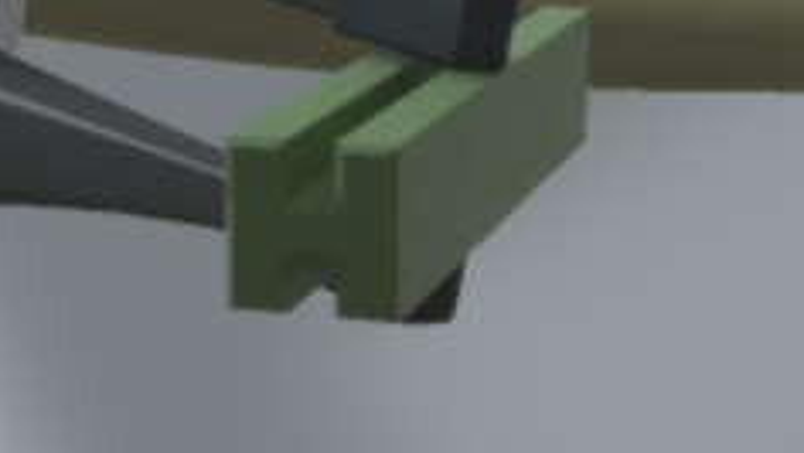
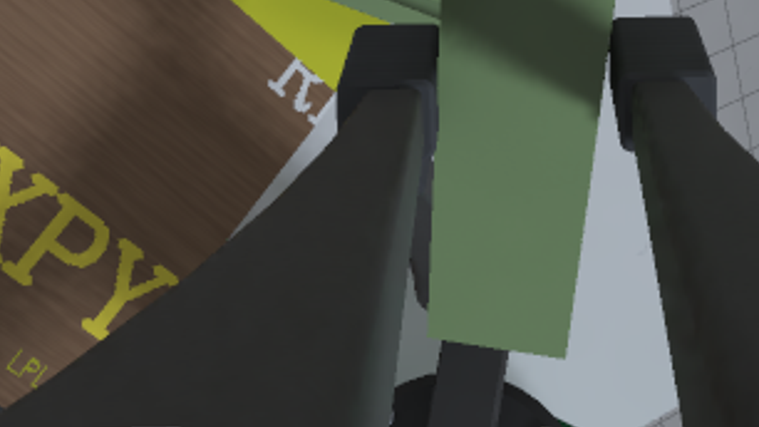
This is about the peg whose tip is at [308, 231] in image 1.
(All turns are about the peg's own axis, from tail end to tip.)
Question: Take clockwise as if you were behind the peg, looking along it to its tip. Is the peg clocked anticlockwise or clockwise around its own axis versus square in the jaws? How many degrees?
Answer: 10° clockwise
